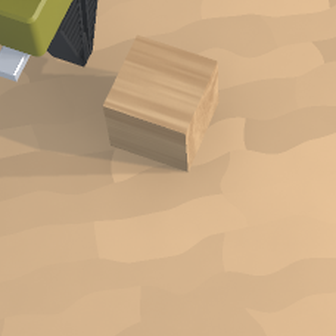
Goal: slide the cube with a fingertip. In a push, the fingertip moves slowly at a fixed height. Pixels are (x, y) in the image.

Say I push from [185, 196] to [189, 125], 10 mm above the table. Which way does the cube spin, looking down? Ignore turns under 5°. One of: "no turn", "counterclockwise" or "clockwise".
counterclockwise
